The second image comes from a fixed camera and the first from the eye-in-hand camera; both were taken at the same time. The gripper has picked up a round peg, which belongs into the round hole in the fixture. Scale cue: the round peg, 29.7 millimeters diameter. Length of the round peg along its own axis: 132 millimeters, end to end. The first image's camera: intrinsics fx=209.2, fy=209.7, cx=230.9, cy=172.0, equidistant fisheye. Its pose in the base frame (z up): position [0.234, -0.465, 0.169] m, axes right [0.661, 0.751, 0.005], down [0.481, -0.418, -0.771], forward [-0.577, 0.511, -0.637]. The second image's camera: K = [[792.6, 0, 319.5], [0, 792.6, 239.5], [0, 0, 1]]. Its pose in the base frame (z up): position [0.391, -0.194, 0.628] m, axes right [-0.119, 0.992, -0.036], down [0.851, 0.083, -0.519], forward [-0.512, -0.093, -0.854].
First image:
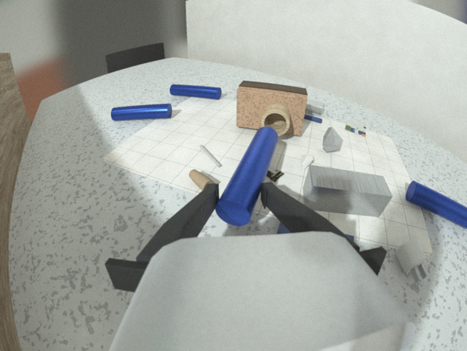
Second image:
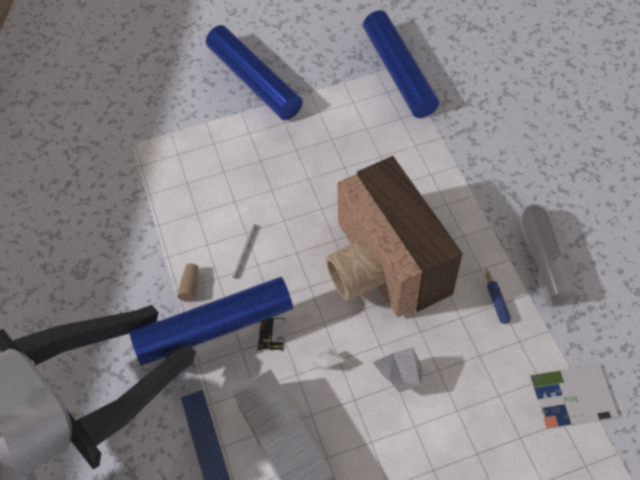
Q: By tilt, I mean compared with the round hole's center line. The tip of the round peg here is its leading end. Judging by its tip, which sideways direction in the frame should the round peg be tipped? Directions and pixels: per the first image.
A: Left
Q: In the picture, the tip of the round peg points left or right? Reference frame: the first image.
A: right
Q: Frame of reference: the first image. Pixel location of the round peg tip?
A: [266, 137]
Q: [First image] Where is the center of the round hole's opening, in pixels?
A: [275, 123]
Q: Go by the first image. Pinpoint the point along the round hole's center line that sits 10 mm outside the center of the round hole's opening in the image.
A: [274, 126]
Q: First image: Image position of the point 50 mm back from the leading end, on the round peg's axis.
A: [257, 158]
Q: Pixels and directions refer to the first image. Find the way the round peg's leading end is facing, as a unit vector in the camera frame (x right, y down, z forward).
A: [0.34, -0.59, 0.73]
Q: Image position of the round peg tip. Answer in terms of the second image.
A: [287, 292]
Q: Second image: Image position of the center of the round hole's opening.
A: [336, 278]
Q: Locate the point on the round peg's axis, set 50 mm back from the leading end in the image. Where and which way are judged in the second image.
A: [230, 313]
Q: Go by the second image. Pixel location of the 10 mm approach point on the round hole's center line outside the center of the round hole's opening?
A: [326, 283]
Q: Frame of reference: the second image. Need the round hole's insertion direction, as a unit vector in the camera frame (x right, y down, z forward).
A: [0.89, -0.41, 0.21]
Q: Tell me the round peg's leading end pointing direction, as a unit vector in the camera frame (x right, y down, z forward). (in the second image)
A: [0.93, -0.33, 0.18]
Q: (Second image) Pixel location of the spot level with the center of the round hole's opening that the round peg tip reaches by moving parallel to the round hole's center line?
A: [332, 271]
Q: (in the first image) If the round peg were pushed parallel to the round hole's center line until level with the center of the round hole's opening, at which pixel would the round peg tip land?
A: [270, 122]
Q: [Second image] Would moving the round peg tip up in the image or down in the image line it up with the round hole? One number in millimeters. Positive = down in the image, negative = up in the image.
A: 6.7
